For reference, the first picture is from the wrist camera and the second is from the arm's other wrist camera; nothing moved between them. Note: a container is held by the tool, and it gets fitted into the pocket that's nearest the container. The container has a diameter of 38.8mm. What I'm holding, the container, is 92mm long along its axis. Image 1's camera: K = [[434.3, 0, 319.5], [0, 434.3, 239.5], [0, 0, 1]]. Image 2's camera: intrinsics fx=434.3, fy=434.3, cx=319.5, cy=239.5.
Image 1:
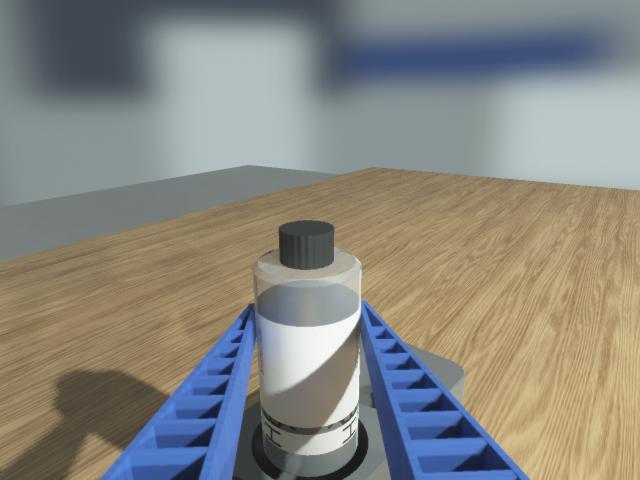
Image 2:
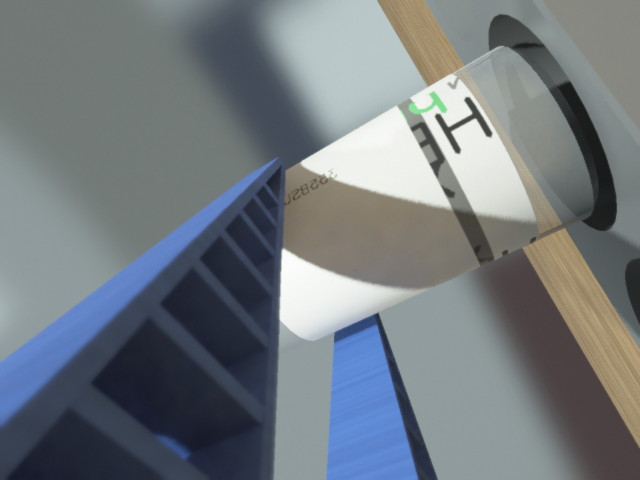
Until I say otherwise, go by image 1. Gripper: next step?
It's lined up and straight, so slide it straight in.
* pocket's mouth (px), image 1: (310, 438)
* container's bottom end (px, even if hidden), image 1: (310, 441)
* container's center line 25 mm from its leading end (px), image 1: (309, 390)
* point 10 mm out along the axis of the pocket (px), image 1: (309, 418)
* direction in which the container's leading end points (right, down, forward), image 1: [0.01, 0.95, 0.31]
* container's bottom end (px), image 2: (547, 129)
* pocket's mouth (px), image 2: (544, 126)
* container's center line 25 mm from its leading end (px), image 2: (434, 188)
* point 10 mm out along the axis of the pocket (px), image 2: (497, 150)
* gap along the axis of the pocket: 0.2 mm
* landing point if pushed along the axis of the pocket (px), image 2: (548, 128)
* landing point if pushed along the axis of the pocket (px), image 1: (310, 442)
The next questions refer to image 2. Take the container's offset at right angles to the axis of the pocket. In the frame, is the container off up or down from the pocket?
down
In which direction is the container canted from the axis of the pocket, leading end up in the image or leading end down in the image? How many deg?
0 deg
